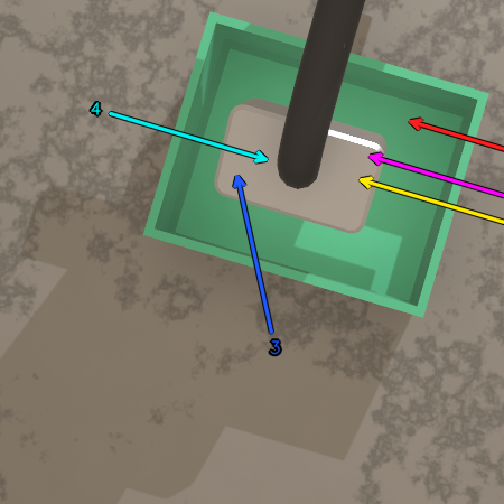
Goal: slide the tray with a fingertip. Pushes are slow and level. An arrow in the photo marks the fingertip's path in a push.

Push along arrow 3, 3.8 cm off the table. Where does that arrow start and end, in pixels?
From (271, 332) to (237, 176)

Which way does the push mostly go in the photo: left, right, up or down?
up

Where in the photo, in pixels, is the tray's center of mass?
(318, 171)

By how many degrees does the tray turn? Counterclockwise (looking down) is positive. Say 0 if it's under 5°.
-24
